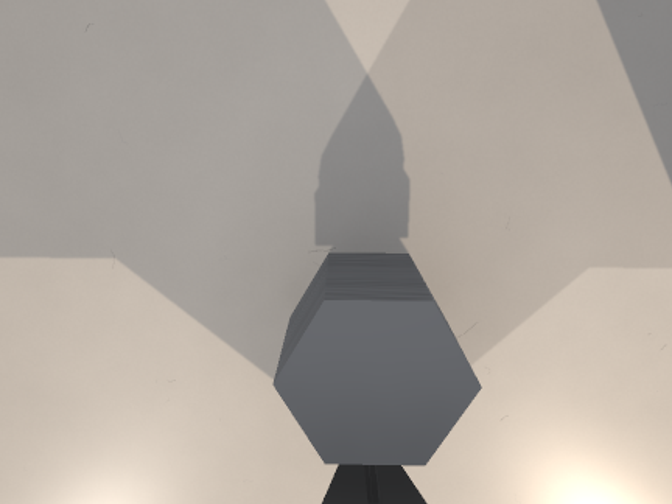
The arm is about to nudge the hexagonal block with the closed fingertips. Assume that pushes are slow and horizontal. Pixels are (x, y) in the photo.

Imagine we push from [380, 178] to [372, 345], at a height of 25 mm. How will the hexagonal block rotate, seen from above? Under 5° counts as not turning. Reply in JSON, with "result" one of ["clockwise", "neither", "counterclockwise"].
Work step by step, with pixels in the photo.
In the photo, it goes mostly down.
The center of mass is at [371, 347]. Projected to the push's height, it's at [372, 356].
The push's line passes through the center of mass.
Pushing down, through the center of mass, slides it with almost no turn.
Answer: {"result": "neither"}
